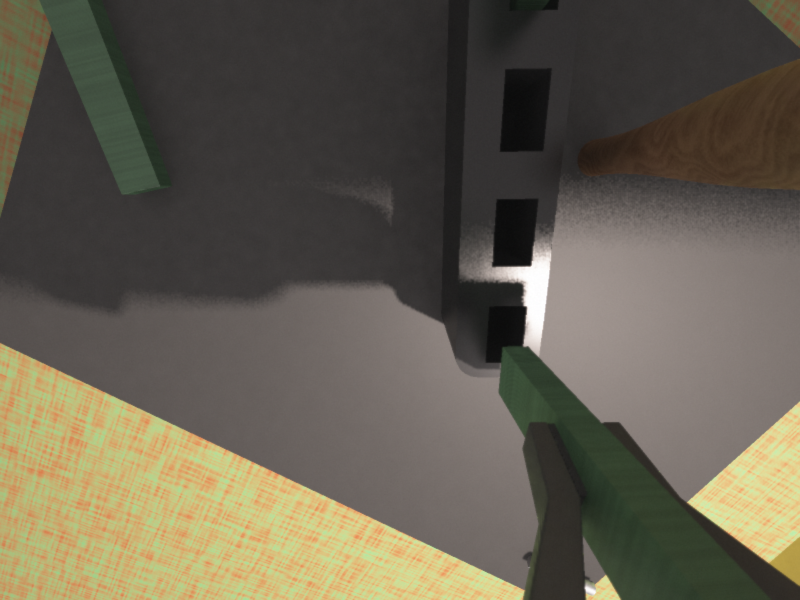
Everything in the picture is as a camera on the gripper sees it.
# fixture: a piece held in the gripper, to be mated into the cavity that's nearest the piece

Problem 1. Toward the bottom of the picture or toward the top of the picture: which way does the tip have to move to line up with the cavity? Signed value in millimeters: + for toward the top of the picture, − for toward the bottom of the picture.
8
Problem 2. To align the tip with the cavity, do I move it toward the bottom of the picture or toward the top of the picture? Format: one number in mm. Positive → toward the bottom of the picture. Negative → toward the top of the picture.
-8
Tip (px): (512, 369)
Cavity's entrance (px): (505, 335)
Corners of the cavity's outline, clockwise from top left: (489, 306), (527, 305), (521, 362), (485, 363)
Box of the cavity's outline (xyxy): [485, 305, 527, 363]
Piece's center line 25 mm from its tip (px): (547, 415)
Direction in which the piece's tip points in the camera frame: [-0.06, -0.30, 0.95]
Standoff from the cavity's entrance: 11 mm
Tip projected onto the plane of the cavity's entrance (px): (503, 355)
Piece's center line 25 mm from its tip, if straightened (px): (541, 415)
